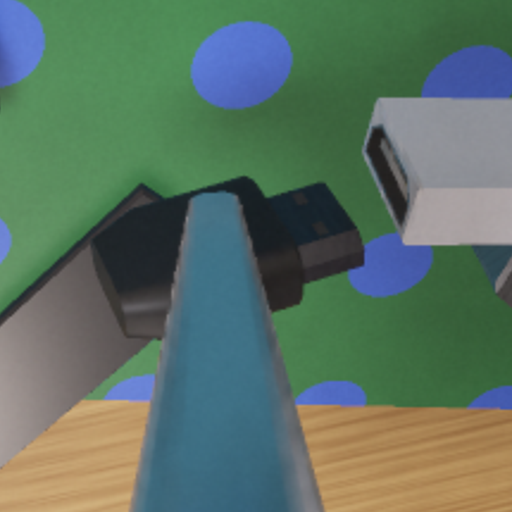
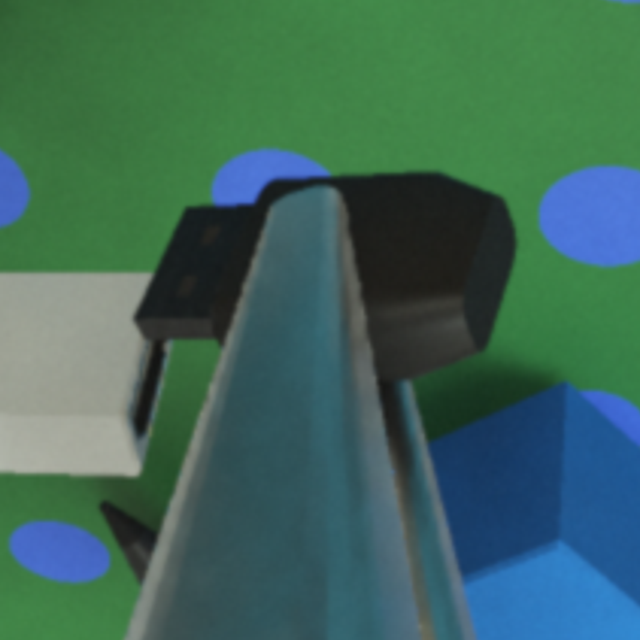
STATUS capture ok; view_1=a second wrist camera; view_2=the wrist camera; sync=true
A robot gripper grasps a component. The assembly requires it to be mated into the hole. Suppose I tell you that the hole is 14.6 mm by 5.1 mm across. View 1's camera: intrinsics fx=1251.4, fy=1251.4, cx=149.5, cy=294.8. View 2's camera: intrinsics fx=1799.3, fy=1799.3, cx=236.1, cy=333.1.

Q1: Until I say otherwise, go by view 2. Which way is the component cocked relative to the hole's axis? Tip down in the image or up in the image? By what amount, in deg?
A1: 1° down
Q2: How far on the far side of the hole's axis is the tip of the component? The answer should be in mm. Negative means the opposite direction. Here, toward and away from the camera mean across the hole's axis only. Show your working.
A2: View 2: tip at [167, 278], hole at [151, 372]
View 1: tip at [341, 217], hole at [388, 169]
Let g be the gap along the axis, d the offset away from view 2's camera, and s the offset downward in view 2
s ≈ -8.7 mm
In view 2 it looks 1.3 mm out along the axis: 0.96 g + 0.27 d + 0.01 s = 1.3
In view 1 it looks 6.0 mm across the axis (down is positive): -1.0 d - 0.09 s = 6.0
Solving: g = 2.9 mm, d = -5.2 mm
Final answer: -5.2
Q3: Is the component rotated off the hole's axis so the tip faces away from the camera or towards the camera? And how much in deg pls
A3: 16° away
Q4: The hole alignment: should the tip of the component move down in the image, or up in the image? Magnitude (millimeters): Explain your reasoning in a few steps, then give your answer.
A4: Tip at [167, 278], hole at [151, 372]
Gap along the axis ≈ 2.9 mm
Pushed straight in, it lands at [136, 278]
Its miss has a component of 94.2 px up in the image
Scale that way ≈ 10.85 px/mm
Offset = 94.2 / 10.85 = 8.7 mm
Final answer: 8.7 mm down
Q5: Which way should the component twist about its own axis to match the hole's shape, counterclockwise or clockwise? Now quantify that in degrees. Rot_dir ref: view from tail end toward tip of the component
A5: 1° clockwise
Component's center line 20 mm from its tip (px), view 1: [192, 262]
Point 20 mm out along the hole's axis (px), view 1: [226, 169]
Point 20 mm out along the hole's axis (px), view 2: [362, 375]
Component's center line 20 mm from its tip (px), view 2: [369, 274]
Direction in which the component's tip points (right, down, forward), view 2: [-0.88, 0.00, 0.48]
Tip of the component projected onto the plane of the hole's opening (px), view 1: [363, 217]
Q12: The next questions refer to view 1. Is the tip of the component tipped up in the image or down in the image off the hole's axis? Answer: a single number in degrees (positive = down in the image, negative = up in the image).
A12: -16
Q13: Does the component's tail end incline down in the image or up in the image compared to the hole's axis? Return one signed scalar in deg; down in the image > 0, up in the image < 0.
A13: 16
